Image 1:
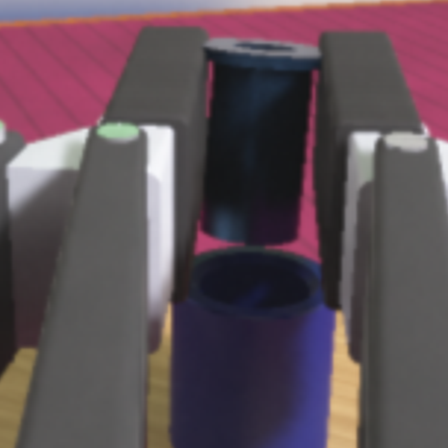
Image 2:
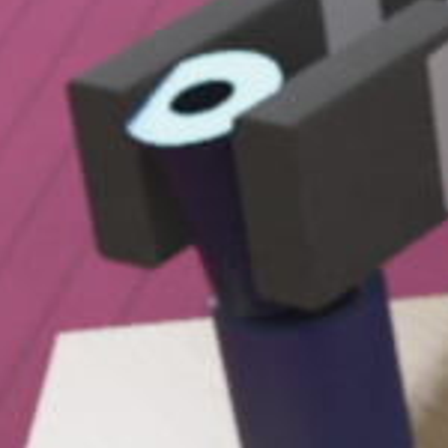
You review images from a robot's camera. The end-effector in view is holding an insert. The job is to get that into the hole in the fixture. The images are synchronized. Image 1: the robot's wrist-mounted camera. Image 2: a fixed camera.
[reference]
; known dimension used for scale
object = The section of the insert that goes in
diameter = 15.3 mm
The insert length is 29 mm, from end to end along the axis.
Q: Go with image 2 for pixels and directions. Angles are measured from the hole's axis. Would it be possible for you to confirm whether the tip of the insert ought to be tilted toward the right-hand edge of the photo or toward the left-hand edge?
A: It ought to be tilted toward the left-hand edge.

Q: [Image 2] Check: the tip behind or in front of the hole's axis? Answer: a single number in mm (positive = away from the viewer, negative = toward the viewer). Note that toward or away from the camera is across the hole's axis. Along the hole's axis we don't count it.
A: -5.7

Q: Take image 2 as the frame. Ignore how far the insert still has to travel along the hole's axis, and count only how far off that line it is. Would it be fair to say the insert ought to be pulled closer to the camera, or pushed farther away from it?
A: pushed

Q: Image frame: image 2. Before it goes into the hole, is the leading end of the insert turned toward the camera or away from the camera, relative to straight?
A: away

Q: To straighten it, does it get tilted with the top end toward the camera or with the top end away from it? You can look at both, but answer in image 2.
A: Top away
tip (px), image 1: (249, 231)
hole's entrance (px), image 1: (254, 278)
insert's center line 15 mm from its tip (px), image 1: (257, 136)
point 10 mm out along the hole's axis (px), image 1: (257, 216)
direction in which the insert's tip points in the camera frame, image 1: [-0.07, 0.99, 0.16]
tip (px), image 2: (267, 283)
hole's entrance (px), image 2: (296, 290)
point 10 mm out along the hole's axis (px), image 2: (284, 224)
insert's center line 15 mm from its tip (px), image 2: (233, 188)
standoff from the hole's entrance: 4.6 mm
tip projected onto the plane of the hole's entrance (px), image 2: (273, 314)
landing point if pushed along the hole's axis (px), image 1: (248, 259)

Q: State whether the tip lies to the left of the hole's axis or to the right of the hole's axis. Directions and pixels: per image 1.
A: left
